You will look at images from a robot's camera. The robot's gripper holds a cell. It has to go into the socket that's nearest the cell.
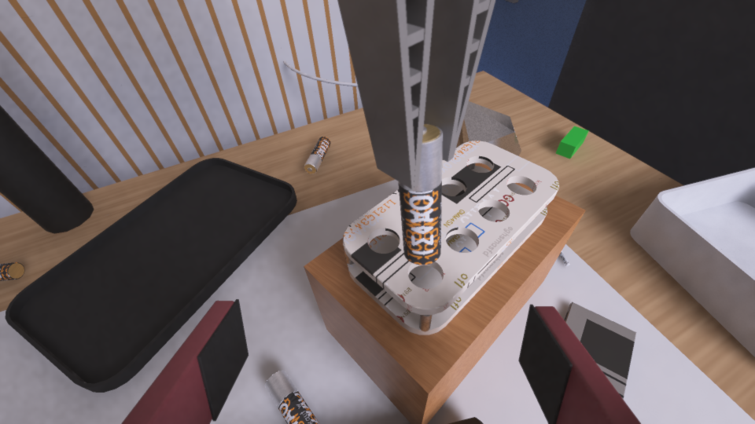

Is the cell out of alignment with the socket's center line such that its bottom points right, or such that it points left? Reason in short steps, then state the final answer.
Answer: Bottom at (422, 252)
30 mm back along its center line: (420, 188)
If it were straight, that would be at (427, 197)
The difference has a component of 8.0 px left
At about 3.06 px/mm, that's 8.0 / 3.06 = 2.6 mm
Its upper end leans asin(2.6 / 30) = 5° that way, so its bottom points right
So: right
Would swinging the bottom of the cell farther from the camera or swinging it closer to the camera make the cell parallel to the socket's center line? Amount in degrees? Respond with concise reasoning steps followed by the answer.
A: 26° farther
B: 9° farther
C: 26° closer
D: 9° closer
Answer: If it were straight, the cell would be seen about 36° from end-on
It's seen about 45° from end-on
Its upper end leans 45 - 36 = 9° farther from the camera, so its bottom points closer to the camera
So: B
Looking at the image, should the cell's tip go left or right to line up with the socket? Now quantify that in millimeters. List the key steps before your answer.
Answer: Bottom at (422, 252), socket at (425, 273)
Gap along the axis ≈ 19.6 mm
Pushed straight in, it lands at (419, 279)
Its miss has a component of 5.2 px left
Scale that way ≈ 2.33 px/mm
Offset = 5.2 / 2.33 = 2.2 mm
So: 2.2 mm right
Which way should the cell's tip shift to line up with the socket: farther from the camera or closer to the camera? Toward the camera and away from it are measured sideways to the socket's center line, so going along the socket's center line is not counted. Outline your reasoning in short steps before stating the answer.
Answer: Bottom at (422, 252), socket at (425, 273)
Gap along the axis ≈ 19.6 mm
Pushed straight in, it lands at (419, 279)
Its miss has a component of 6.6 px closer to the camera
Scale that way ≈ 1.96 px/mm
Offset = 6.6 / 1.96 = 3.4 mm
So: farther
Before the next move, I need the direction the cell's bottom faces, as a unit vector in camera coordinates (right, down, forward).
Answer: [0.11, 0.79, 0.61]
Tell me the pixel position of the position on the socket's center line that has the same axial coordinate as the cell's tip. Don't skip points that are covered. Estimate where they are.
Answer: (428, 246)
